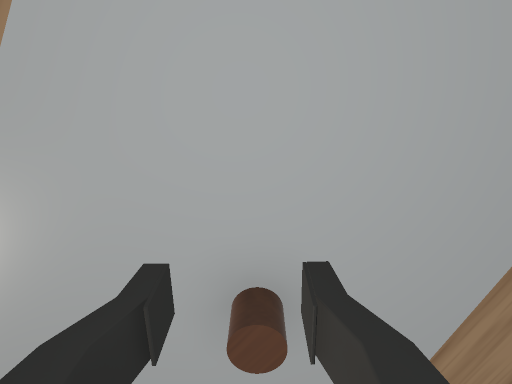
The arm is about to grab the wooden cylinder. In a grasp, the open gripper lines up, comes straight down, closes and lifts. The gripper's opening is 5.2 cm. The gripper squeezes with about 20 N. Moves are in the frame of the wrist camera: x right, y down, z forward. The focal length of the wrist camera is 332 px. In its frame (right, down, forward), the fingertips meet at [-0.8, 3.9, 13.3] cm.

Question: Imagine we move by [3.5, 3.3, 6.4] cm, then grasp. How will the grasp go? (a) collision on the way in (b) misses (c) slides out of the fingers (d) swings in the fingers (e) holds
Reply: a

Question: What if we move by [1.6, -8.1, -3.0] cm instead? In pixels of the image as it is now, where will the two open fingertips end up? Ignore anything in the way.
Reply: [199, 58] and [366, 55]

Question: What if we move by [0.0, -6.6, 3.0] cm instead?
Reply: [187, 136] and [293, 135]
